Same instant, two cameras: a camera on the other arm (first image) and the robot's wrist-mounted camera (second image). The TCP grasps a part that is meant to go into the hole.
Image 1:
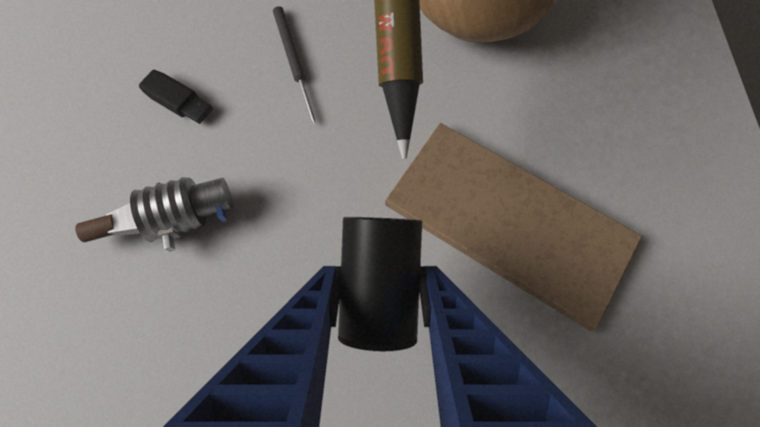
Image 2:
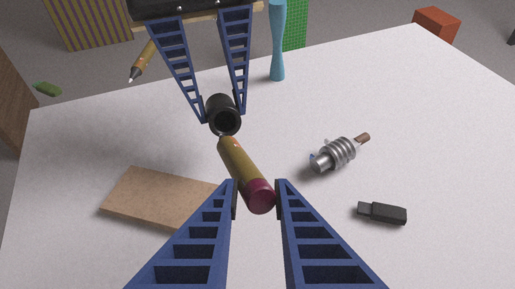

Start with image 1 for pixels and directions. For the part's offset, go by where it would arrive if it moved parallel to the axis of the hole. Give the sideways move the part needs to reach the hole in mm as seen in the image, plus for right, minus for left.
-7.1 mm
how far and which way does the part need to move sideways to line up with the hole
7.1 mm left
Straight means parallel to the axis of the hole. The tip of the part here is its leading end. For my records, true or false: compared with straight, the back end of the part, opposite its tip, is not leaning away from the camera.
True
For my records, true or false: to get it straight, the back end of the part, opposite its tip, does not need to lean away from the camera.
False
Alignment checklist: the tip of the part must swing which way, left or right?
left
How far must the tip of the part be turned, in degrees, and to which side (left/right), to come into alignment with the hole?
5 degrees, left
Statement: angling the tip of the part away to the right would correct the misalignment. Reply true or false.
false
